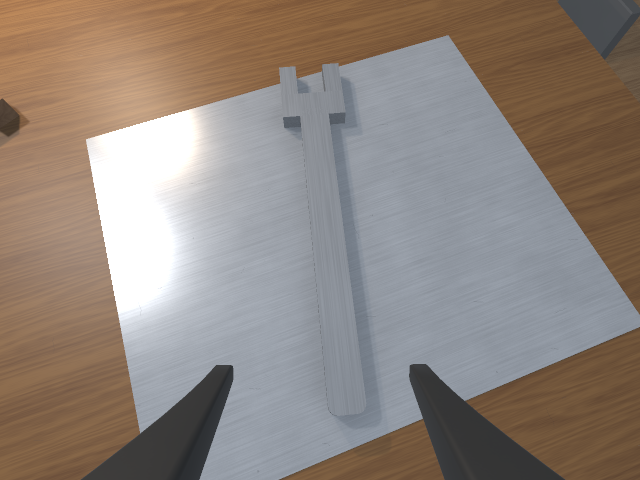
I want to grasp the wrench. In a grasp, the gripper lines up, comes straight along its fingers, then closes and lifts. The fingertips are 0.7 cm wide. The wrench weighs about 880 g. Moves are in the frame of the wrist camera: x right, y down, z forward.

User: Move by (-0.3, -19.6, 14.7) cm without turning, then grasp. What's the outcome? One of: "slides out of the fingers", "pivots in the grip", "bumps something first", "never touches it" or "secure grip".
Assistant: never touches it
